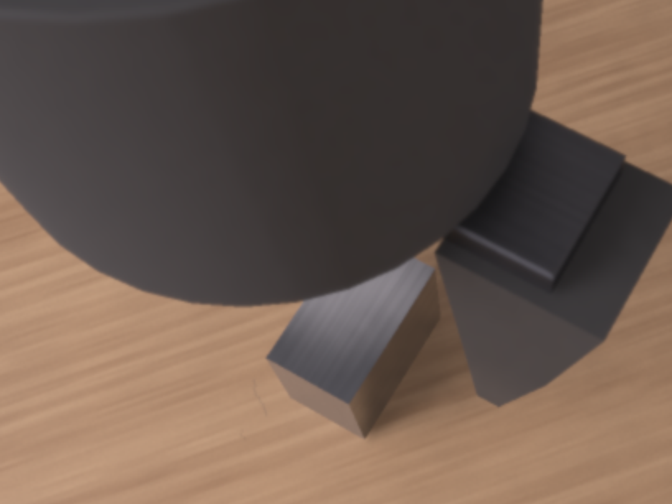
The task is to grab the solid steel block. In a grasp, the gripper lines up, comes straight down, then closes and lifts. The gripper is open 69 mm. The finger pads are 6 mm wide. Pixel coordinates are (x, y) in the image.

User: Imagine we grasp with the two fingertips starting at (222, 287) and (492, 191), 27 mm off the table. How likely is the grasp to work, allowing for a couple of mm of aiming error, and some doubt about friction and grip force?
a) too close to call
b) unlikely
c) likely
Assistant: b
